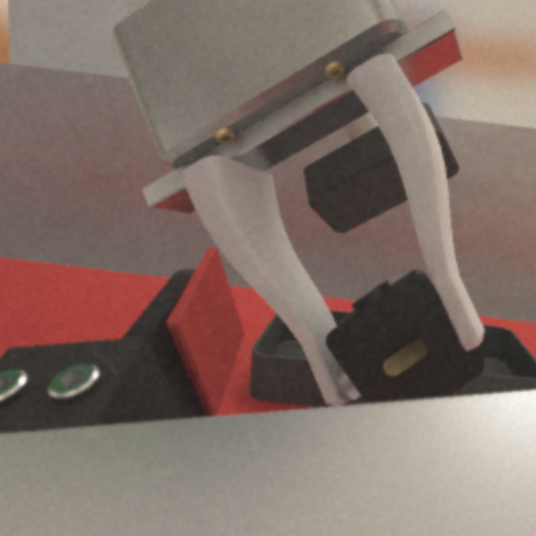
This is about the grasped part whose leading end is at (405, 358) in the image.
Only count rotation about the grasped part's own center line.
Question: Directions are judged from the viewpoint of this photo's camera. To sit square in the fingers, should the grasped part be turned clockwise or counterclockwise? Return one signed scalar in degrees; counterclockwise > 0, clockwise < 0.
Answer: -7.9
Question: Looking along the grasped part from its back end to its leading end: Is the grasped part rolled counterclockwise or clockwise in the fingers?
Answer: Clockwise
